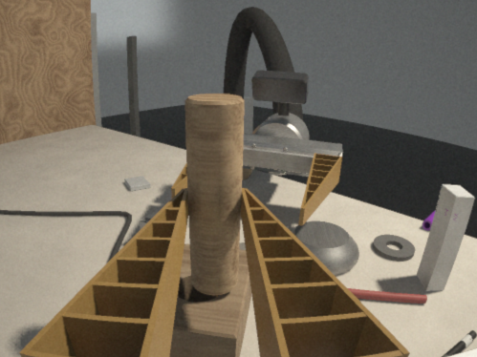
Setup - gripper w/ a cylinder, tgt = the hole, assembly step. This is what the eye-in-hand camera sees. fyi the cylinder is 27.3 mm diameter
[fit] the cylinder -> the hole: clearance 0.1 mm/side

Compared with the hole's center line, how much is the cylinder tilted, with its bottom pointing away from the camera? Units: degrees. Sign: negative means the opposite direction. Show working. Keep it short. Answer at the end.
Bottom at (214, 281)
50 mm back along its center line: (214, 207)
If it were straight, that would be at (214, 205)
The difference has a component of 1.7 px toward the camera
At about 0.8 px/mm, that's 1.7 / 0.8 = 2.1 mm
Its top leans asin(2.1 / 50) = 2° that way, so its bottom points away from the camera
Answer: 2
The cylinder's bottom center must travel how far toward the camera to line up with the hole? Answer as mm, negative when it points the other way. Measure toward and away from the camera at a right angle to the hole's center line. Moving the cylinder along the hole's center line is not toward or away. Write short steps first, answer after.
Bottom at (214, 281), hole at (197, 285)
Gap along the axis ≈ 3.9 mm
Pushed straight in, it lands at (214, 286)
Its miss has a component of 1.6 px toward the camera
Scale that way ≈ 1.02 px/mm
Offset = 1.6 / 1.02 = 1.6 mm
Answer: -1.6
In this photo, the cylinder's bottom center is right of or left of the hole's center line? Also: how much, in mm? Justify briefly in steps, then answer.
Bottom at (214, 281), hole at (197, 285)
Gap along the axis ≈ 3.9 mm
Pushed straight in, it lands at (214, 286)
Its miss has a component of 17.0 px right
Scale that way ≈ 1.67 px/mm
Offset = 17.0 / 1.67 = 10.2 mm
Answer: Right, 10.2 mm
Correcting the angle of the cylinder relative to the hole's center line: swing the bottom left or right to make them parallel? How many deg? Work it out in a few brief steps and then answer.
Bottom at (214, 281)
50 mm back along its center line: (214, 207)
If it were straight, that would be at (214, 205)
The difference has a component of 0.1 px left
At about 1.92 px/mm, that's 0.1 / 1.92 = 0.1 mm
Its top leans asin(0.1 / 50) = 0° that way
Answer: 0°
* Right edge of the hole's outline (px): (220, 285)
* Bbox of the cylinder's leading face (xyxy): [194, 269, 235, 295]
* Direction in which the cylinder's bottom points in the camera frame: [0.00, 0.91, 0.40]
